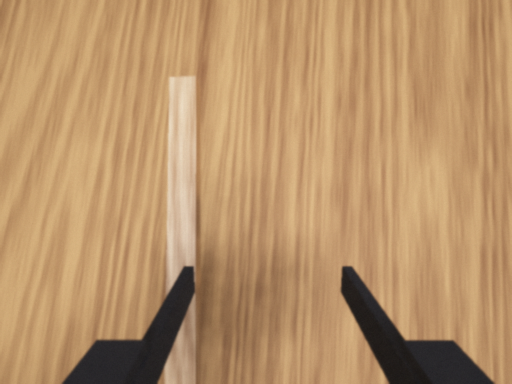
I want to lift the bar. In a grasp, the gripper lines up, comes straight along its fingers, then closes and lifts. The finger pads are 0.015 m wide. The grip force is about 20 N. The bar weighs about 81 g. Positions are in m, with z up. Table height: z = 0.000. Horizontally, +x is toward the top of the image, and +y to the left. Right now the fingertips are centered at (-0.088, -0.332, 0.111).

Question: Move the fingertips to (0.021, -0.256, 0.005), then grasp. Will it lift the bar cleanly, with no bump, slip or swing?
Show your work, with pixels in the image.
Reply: Open fingertips: (142, 144) and (222, 143)
Their height above the table: 0.005 m
Way in: clear.
The fingers overlap it by 0.020 m from their tips.
Width at the pads: 0.024 m
Once gripped, the pads press on it head-on.
Weight: about 81 g
Center of mass: (184, 223)
The pads can hold that.
Answer: Yes.
